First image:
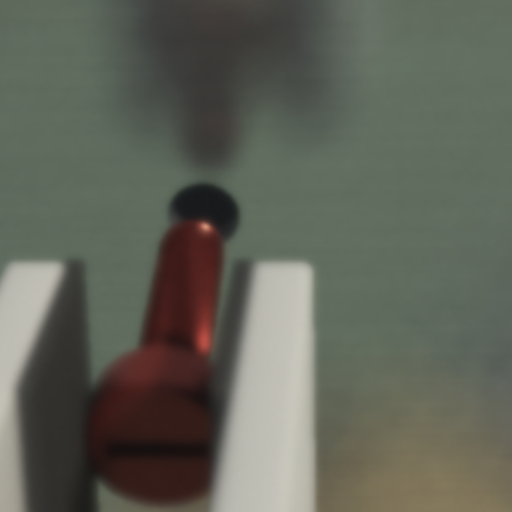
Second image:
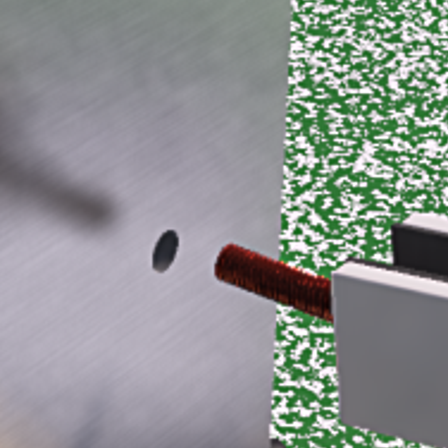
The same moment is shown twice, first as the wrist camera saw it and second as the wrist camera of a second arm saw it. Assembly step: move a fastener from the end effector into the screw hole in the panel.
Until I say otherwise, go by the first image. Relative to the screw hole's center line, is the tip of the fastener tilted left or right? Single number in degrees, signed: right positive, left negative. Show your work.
Tip at (192, 249)
20 mm back along its center line: (167, 394)
If it were straight, that would be at (167, 394)
The difference has a component of 0.0 px left
At about 15.43 px/mm, that's 0.0 / 15.43 = 0.0 mm
Its rear end leans asin(0.0 / 20) = 0° that way
So: 0

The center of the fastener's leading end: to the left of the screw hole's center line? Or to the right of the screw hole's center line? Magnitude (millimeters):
0.4 mm left

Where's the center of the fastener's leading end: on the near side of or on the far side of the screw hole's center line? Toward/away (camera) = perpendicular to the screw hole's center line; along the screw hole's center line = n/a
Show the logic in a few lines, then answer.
The first image: tip at (192, 249), screw hole at (203, 215)
The second image: tip at (224, 261), screw hole at (165, 251)
Let g be the gap along the axis, d the offset away from the first image's camera, and s the offset to the right in the first image
s ≈ -0.4 mm
In the first image it looks 2.6 mm out along the axis: 0.46 g + 0.89 d = 2.6
In the second image it looks 7.2 mm out along the axis: 0.87 g + 0.19 d + 0.45 s = 7.2
Solving: g = 8.8 mm, d = -1.6 mm
So: Near side
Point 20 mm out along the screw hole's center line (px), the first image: (181, 348)
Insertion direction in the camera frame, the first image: [0.05, -0.53, 0.85]
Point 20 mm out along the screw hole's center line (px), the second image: (301, 302)
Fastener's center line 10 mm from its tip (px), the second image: (293, 287)
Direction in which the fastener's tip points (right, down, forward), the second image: [-0.87, -0.34, 0.35]
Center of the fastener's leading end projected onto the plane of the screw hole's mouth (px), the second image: (165, 239)
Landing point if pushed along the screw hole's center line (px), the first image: (201, 196)

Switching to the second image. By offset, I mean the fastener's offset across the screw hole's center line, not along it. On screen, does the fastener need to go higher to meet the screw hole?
No

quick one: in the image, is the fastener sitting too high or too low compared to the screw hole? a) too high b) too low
a
